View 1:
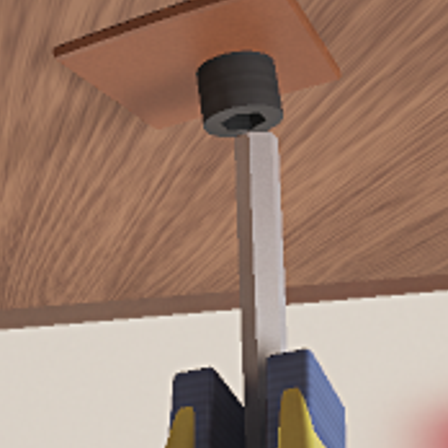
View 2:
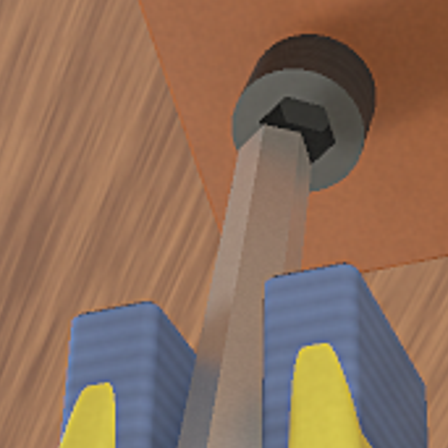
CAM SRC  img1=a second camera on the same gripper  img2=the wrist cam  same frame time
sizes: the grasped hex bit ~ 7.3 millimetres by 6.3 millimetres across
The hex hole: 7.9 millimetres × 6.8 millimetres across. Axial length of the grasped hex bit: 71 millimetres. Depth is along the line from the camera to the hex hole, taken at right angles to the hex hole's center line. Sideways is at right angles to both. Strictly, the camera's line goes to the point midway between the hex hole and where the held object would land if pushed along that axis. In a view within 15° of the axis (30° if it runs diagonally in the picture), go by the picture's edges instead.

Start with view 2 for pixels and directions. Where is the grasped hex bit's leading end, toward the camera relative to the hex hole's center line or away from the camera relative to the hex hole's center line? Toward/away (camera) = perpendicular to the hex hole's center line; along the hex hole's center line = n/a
away
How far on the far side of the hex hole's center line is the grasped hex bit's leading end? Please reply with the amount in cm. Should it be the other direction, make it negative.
0.18
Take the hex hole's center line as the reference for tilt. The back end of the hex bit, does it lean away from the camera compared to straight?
No
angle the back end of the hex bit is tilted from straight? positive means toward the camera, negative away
+4.5°
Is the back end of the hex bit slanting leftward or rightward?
It slants rightward.
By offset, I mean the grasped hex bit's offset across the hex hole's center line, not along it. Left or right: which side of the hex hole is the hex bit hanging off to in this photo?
left
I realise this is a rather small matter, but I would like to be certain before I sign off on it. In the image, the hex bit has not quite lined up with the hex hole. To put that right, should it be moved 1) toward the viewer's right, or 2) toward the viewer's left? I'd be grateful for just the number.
1
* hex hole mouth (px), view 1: (243, 121)
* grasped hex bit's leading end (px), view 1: (256, 135)
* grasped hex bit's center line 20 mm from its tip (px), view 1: (260, 257)
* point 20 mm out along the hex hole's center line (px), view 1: (261, 238)
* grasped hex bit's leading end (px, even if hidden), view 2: (275, 156)
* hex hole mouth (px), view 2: (297, 131)
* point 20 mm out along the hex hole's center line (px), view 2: (261, 222)
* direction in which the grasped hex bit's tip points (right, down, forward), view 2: [0.04, -0.38, 0.92]
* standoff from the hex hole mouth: 0.33 cm
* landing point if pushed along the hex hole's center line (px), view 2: (281, 142)
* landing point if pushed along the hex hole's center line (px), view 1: (253, 117)
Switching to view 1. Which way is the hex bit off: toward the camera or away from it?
Toward the camera, 1.2 mm.
